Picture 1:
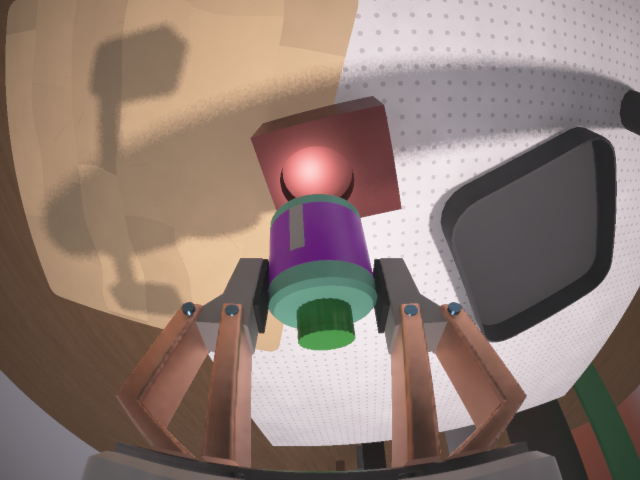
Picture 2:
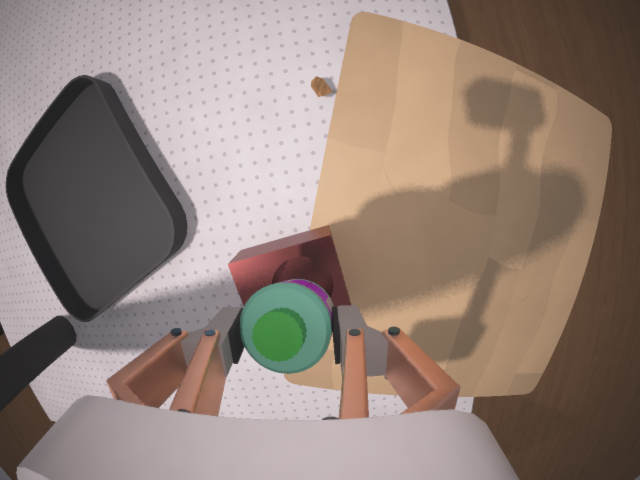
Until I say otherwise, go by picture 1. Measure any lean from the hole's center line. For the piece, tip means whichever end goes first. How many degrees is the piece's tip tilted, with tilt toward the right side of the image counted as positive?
-5°

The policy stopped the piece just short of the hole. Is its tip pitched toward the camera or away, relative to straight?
Its tip is pitched toward the camera.

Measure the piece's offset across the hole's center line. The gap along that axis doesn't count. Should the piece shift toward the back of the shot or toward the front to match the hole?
Toward the front

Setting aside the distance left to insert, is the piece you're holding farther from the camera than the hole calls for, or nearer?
Farther
